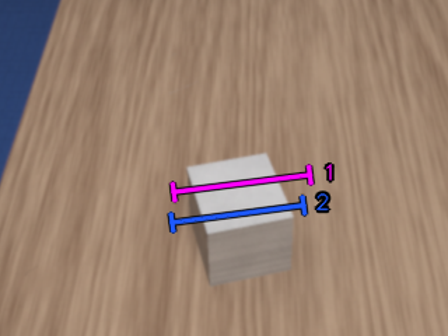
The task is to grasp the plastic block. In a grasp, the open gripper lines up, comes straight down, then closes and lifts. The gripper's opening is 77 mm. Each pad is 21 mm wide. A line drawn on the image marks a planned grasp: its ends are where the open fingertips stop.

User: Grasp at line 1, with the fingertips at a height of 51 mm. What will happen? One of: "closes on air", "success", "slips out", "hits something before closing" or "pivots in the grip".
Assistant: closes on air
